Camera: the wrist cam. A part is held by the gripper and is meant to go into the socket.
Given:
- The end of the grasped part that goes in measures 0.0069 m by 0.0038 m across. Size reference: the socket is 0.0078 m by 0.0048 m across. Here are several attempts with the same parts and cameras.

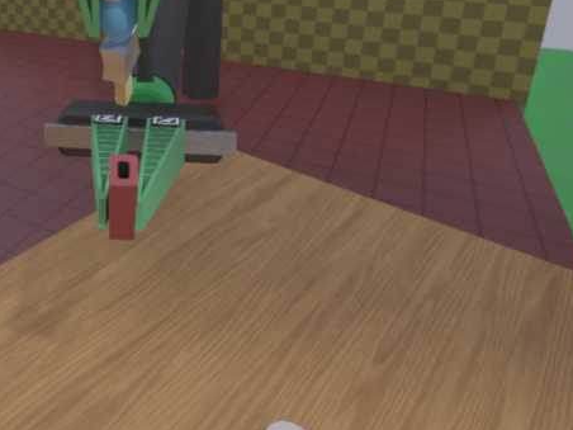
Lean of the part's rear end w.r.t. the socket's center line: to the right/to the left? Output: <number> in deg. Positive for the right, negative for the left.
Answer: -4
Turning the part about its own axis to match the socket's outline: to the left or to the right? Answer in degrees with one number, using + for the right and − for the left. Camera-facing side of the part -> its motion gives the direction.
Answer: +19
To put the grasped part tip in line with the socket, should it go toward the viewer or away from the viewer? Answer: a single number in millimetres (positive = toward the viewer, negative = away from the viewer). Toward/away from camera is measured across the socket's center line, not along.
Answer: +1.3
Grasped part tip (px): (124, 97)

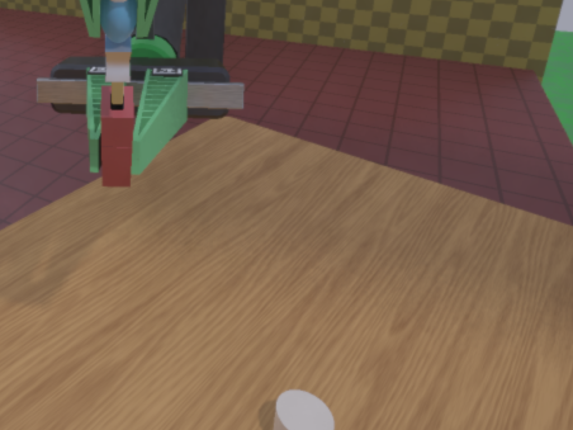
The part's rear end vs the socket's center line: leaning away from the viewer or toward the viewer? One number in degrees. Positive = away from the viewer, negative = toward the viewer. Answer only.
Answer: 0
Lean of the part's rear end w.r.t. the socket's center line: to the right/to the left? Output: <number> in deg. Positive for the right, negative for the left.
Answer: 0
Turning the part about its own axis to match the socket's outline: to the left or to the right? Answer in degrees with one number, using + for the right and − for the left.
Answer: 0
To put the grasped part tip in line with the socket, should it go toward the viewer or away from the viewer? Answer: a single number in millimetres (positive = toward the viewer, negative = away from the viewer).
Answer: 0.0
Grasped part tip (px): (117, 96)

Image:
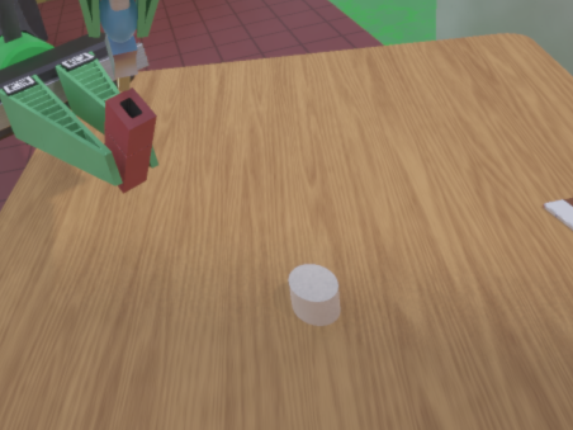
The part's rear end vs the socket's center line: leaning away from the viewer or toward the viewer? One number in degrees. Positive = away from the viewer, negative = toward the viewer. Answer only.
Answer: -8
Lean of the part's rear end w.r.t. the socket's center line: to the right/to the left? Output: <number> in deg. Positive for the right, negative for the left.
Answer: -4
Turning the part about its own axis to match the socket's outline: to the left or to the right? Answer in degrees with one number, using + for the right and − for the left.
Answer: +21
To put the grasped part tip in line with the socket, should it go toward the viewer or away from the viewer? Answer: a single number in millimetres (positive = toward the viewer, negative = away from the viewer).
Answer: +9.6
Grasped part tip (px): (122, 82)

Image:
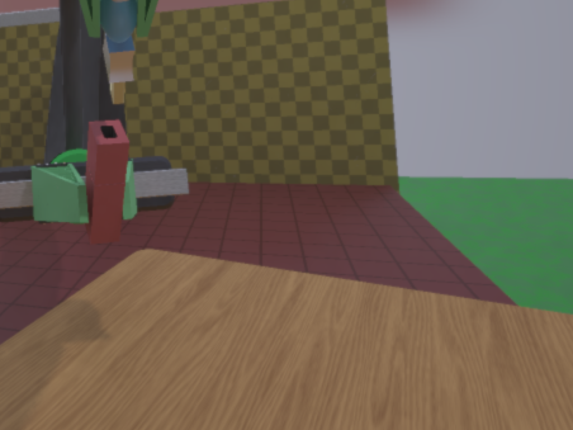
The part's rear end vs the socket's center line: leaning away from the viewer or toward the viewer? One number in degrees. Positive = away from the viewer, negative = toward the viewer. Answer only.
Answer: -21
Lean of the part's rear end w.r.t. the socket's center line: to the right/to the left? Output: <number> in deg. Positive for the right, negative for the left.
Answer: -3
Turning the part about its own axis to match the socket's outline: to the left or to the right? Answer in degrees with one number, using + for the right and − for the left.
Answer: +5
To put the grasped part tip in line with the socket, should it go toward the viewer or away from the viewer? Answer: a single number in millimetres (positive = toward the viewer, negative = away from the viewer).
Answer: +3.4
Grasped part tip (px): (117, 96)

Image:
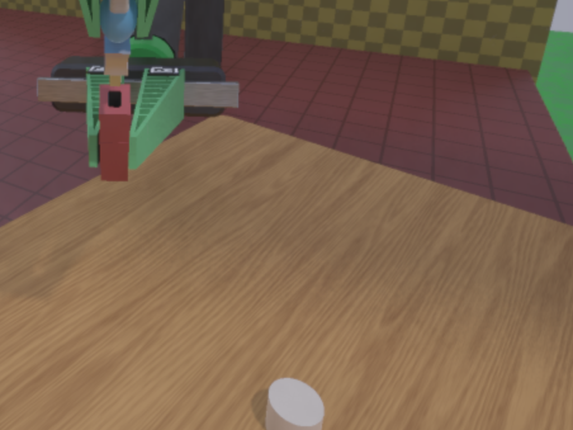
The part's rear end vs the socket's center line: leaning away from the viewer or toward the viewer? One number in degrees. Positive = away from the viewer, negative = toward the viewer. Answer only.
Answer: -14
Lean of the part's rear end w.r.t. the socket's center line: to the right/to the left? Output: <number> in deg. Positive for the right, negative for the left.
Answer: +1
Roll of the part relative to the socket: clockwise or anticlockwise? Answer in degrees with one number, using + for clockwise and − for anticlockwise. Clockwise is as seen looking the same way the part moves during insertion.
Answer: 0
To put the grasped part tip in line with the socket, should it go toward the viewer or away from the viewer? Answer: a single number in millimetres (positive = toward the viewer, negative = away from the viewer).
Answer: +1.3
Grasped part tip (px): (114, 78)

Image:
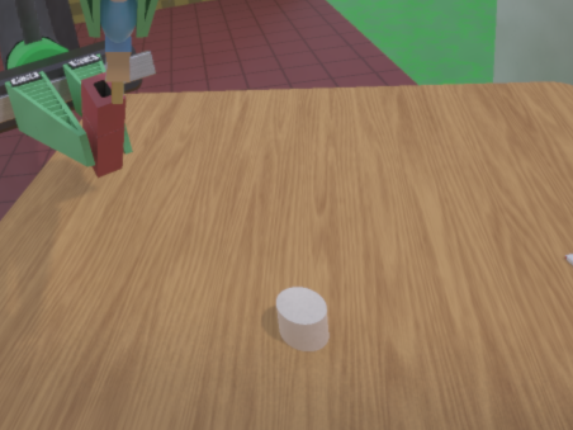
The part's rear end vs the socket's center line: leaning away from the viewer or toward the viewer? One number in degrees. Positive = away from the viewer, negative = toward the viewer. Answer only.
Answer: -1
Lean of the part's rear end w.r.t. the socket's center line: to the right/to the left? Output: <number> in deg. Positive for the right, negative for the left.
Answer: -1
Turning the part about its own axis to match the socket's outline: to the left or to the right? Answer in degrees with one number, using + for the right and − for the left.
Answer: +26
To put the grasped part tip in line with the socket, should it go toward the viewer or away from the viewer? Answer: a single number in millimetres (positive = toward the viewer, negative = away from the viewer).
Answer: -5.8
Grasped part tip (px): (117, 96)

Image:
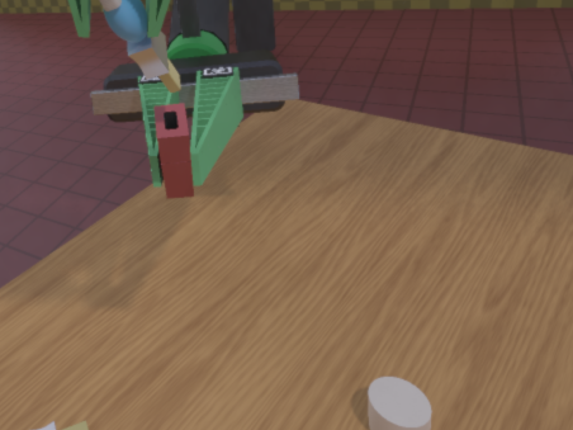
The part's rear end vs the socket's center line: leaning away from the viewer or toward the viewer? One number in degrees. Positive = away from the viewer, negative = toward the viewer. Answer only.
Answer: -3
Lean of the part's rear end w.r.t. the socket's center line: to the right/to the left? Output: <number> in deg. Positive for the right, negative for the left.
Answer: -18
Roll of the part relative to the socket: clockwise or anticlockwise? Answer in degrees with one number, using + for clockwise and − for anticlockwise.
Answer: +1
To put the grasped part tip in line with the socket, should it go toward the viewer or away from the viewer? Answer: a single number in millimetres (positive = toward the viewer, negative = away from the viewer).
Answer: +1.9
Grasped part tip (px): (174, 83)

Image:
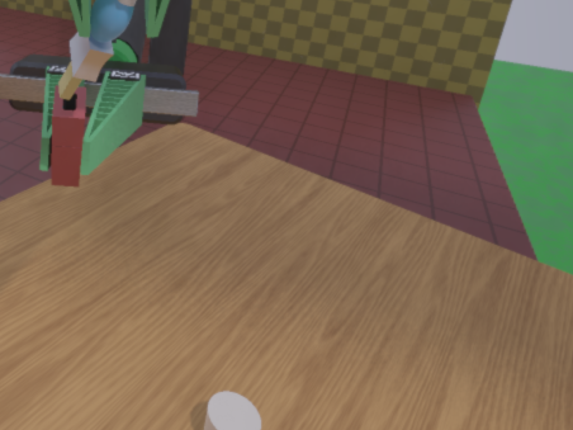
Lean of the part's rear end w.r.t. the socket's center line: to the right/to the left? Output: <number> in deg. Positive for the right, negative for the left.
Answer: +20
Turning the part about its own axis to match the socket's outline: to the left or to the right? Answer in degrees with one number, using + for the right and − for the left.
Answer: -8
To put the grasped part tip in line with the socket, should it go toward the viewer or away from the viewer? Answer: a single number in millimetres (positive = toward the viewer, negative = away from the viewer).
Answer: -0.8
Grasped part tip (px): (64, 91)
